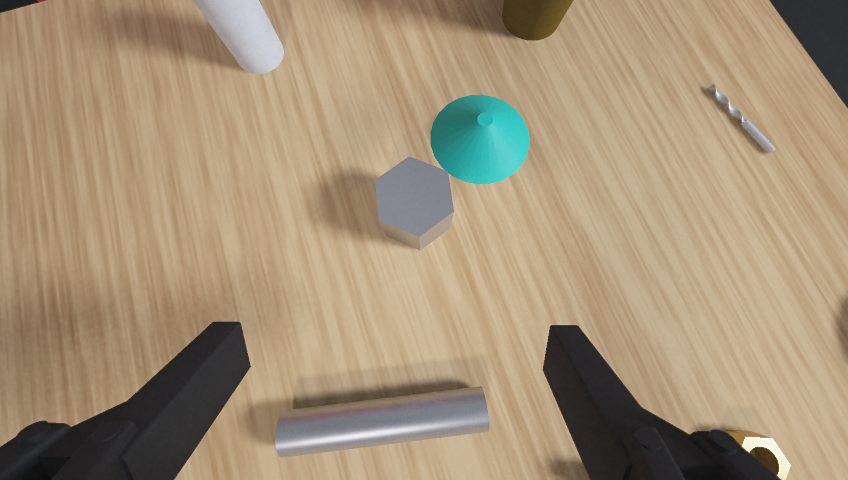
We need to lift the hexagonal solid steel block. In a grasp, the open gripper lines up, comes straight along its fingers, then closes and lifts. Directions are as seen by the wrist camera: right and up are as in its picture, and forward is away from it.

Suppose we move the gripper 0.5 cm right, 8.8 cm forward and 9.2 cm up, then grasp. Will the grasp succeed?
No.
